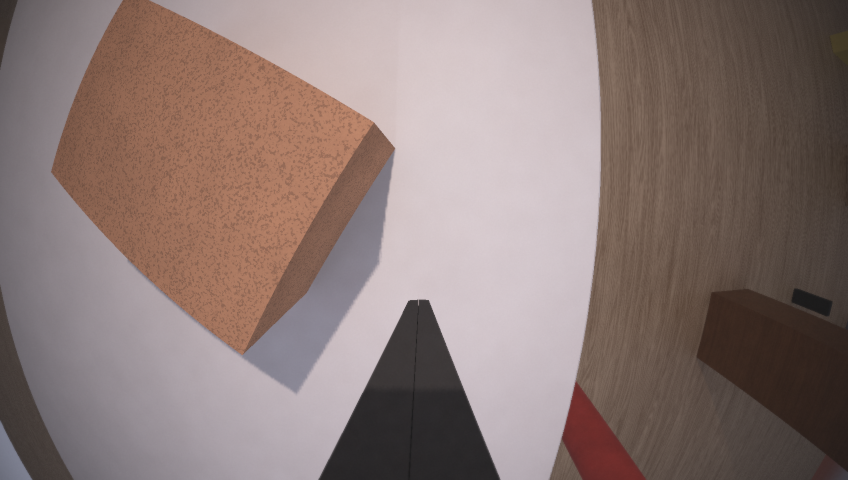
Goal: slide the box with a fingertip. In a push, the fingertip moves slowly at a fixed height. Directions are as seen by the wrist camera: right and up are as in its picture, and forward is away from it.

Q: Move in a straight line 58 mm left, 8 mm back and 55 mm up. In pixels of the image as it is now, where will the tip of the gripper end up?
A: [265, 160]

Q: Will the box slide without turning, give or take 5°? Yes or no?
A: No

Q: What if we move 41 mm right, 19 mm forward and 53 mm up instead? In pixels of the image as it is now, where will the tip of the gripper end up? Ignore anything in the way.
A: [513, 175]

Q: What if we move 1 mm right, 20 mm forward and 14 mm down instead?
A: [422, 326]

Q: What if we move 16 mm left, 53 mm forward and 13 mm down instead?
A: [389, 309]

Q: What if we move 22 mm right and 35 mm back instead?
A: [494, 325]
